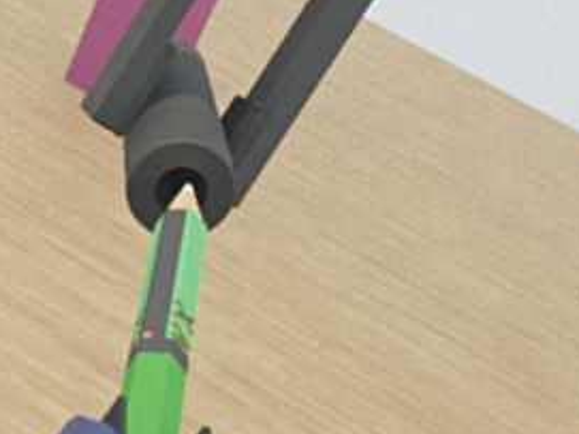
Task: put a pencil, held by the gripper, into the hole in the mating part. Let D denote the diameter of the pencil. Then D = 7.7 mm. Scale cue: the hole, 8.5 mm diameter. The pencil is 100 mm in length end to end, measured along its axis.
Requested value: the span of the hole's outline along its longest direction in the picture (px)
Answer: 54
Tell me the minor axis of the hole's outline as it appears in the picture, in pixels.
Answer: 49
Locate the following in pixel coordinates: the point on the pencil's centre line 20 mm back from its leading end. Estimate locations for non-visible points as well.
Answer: (175, 262)
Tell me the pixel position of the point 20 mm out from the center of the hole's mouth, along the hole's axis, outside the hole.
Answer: (190, 253)
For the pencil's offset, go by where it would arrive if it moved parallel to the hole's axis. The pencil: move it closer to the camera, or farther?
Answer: Farther
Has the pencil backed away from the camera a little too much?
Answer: No
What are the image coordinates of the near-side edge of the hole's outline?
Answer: (177, 167)
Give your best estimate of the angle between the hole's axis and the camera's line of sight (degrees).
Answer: 26
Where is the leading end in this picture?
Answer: (188, 186)
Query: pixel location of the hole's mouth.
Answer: (181, 191)
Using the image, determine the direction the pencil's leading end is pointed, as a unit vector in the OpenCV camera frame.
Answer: [0.14, -0.58, 0.80]
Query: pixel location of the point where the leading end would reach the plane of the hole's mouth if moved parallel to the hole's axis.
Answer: (187, 182)
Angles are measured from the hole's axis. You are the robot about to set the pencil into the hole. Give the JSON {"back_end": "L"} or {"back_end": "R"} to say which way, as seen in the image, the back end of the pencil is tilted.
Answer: {"back_end": "L"}
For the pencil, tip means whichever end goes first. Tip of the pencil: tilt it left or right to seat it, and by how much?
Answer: Left by 10°
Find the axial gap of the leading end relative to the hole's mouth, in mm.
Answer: 1.6
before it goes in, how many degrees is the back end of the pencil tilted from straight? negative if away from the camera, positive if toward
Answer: -5°
